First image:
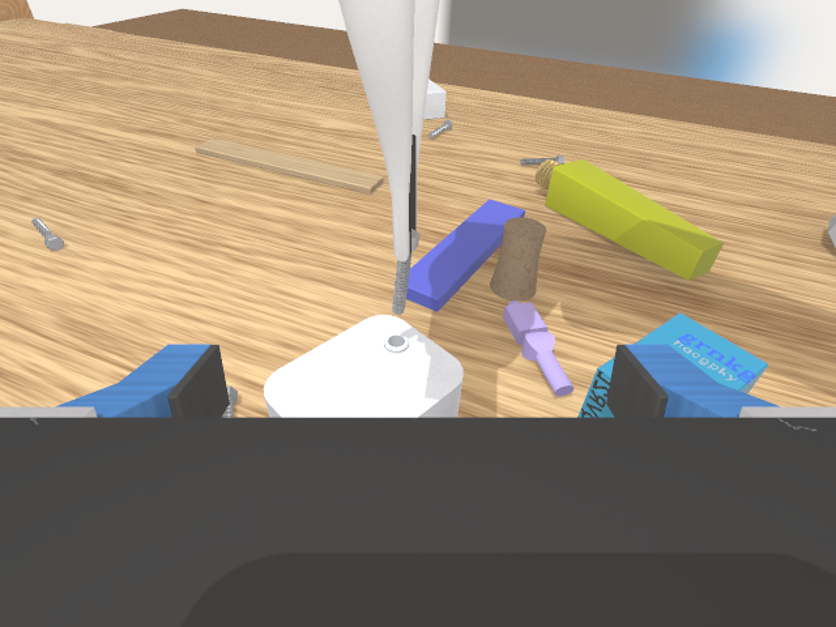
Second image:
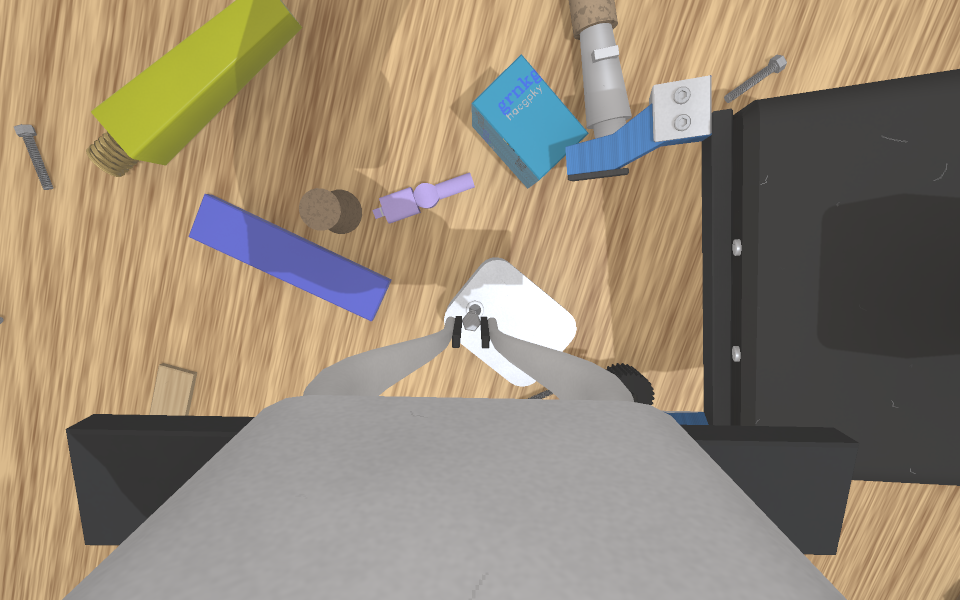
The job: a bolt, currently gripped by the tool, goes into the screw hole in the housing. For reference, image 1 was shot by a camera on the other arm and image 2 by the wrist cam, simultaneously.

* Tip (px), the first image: [398, 310]
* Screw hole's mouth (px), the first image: [396, 341]
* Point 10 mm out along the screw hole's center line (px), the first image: [396, 317]
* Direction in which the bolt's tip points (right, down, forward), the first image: [-0.12, 0.75, 0.65]
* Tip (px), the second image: [472, 314]
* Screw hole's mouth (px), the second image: [475, 310]
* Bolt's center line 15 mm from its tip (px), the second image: [471, 318]
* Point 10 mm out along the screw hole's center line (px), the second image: [475, 314]
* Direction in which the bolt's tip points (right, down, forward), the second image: [0.00, -0.10, 1.00]
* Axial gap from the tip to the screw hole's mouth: 1.20 cm
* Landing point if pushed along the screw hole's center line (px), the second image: [472, 309]
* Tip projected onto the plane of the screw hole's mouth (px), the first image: [397, 338]
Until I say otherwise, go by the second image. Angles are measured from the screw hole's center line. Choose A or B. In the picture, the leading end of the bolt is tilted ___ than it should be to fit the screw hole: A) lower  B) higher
A
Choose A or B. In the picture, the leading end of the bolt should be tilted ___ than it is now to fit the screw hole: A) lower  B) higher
B
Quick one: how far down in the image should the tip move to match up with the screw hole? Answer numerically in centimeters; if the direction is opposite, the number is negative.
0.02
